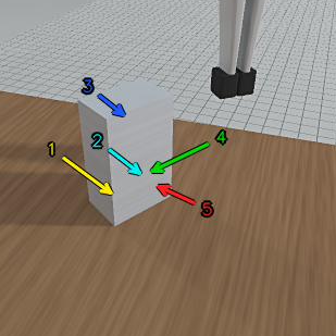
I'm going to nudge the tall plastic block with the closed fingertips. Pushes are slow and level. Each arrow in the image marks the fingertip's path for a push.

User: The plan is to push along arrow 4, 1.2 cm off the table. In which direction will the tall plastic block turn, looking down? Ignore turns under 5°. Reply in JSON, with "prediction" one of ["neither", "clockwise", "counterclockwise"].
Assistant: {"prediction": "neither"}
